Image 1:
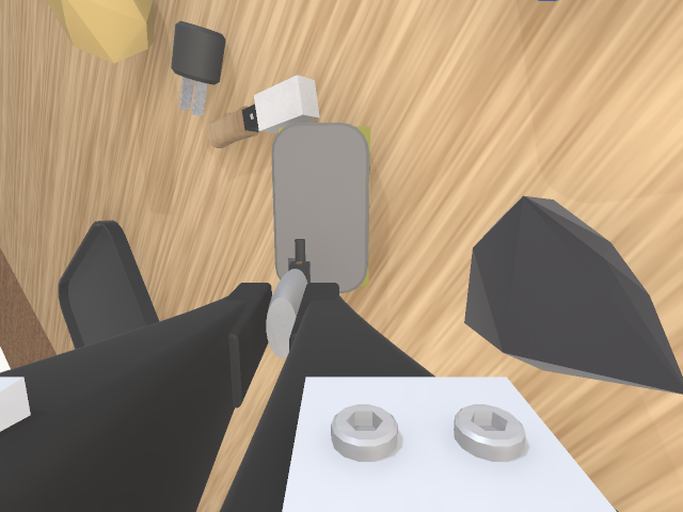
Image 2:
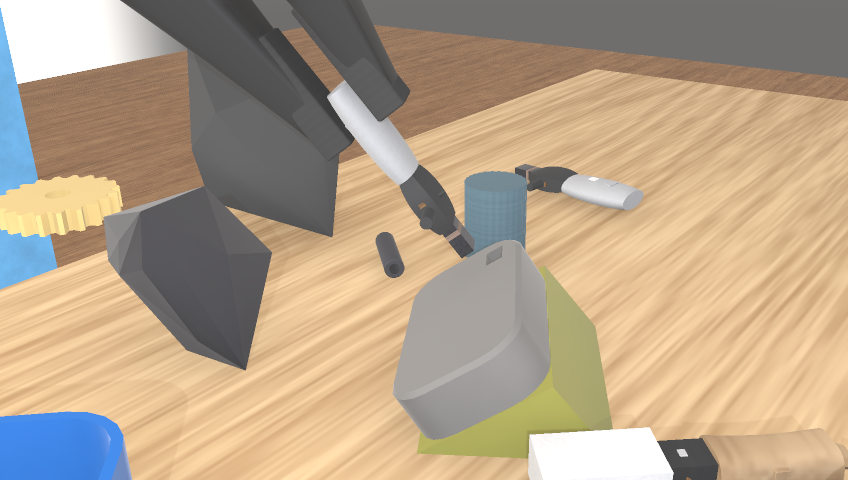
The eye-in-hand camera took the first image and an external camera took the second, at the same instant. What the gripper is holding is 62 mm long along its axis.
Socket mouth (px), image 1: x=294, y=267
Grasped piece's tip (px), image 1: x=305, y=272
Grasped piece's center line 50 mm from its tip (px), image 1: x=288, y=312
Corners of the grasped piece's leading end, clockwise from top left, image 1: x=300, y=263, x=311, y=263, x=311, y=281, x=300, y=281
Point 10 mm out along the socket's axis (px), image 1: x=289, y=273
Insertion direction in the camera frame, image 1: [0.08, -0.19, 0.98]
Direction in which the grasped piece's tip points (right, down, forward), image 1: [0.01, -0.19, 0.98]
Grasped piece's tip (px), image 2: x=468, y=249
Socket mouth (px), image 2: x=494, y=255
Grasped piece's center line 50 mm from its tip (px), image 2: x=364, y=119
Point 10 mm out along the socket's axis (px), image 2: x=476, y=229
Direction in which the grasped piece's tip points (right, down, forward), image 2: [0.61, 0.75, 0.27]
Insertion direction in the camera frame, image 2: [0.55, 0.78, 0.29]
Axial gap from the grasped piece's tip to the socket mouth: 5.5 mm
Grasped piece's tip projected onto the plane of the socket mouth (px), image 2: x=478, y=263
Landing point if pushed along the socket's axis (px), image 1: x=308, y=269

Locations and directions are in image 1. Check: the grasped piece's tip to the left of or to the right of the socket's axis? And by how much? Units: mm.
Right, 5.8 mm

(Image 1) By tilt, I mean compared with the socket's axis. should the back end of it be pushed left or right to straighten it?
left

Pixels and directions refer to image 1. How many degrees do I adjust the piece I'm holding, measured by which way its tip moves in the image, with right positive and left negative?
4°

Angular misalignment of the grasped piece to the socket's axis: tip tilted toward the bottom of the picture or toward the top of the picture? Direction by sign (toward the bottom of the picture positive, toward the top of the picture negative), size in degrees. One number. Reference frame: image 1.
0
